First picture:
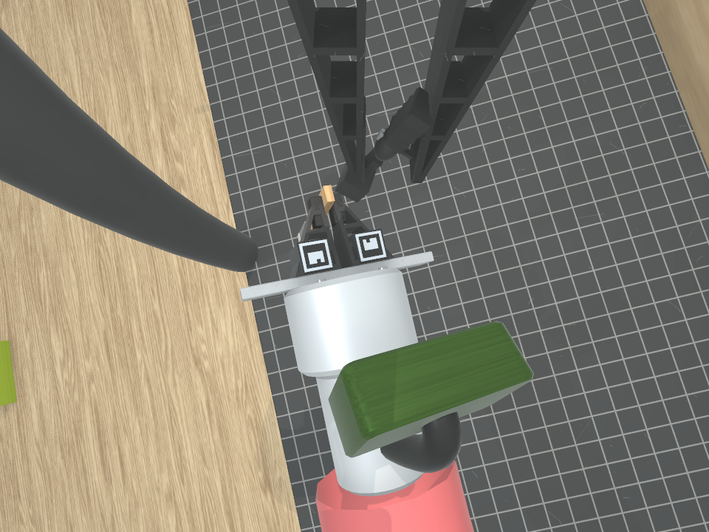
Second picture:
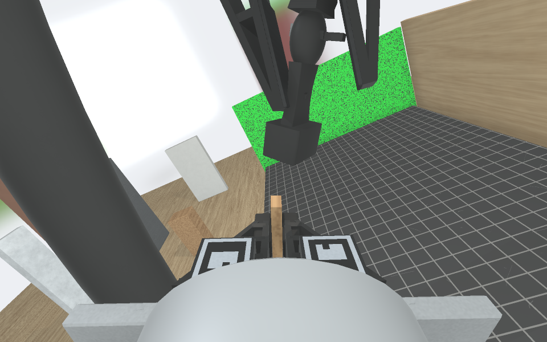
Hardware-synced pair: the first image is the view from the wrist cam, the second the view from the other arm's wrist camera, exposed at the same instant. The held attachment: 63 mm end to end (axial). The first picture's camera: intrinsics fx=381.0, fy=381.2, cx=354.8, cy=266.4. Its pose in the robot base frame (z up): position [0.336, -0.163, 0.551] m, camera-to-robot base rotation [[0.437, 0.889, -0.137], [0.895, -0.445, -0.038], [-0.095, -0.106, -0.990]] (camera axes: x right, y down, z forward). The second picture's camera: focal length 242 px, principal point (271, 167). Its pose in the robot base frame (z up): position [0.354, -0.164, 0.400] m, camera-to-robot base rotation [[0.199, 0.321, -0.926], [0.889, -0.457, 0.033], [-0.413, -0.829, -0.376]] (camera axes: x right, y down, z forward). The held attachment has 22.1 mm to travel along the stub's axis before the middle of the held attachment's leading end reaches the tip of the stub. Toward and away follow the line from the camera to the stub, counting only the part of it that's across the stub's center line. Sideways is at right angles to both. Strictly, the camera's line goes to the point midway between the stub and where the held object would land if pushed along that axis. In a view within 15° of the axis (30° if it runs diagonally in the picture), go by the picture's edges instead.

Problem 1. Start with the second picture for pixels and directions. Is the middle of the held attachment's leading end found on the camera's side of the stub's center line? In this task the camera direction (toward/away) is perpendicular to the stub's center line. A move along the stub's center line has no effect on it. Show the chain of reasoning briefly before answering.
The second picture: leading end at (290, 154), stub at (276, 201)
The first picture: leading end at (351, 182), stub at (329, 193)
Let g be the gap along the axis, d the offset away from the second picture's camera, and s the offset to the right in the second picture
s ≈ 5.9 mm
In the second picture it looks 16.8 mm out along the axis: 0.86 g + 0.51 d - 0.02 s = 16.8
In the first picture it looks 7.1 mm across the axis (right is positive): -0.61 d + 0.79 s = 7.1
Solving: g = 22.0 mm, d = -4.0 mm
Answer: Yes
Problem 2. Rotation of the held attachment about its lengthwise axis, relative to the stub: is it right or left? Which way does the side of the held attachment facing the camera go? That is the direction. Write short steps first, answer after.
Across its leading end, its midline runs from (275, 149) to (306, 159)
Matched to the stub, that would run from (272, 152) to (308, 156)
So it's rolled about 34° left
Answer: Left
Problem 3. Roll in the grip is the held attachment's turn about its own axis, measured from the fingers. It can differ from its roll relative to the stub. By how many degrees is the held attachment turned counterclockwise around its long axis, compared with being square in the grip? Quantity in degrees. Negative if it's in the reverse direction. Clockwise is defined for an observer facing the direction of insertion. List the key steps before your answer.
Across its leading end, its midline runs from (275, 149) to (306, 159)
Square in the fingers, that would run from (273, 151) to (308, 157)
So it's rolled about 19° clockwise
Answer: -19
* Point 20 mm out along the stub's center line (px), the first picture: (337, 177)
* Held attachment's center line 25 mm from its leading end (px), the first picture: (374, 158)
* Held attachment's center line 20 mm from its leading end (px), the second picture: (298, 98)
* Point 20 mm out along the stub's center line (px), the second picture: (274, 156)
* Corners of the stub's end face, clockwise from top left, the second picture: (270, 195), (281, 195), (281, 207), (270, 207)
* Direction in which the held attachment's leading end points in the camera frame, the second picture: [-0.11, 0.91, 0.40]
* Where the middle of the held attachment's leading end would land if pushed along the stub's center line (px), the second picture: (290, 206)
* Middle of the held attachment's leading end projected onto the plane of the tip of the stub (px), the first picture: (340, 199)
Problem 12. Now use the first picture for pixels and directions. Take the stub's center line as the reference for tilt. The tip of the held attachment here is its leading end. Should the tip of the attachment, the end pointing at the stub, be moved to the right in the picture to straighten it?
Yes
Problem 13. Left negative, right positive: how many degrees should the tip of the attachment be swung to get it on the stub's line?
7°
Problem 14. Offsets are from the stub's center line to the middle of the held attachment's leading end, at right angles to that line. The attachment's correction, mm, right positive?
-7.1 mm
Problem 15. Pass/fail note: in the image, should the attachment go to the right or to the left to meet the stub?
To the left
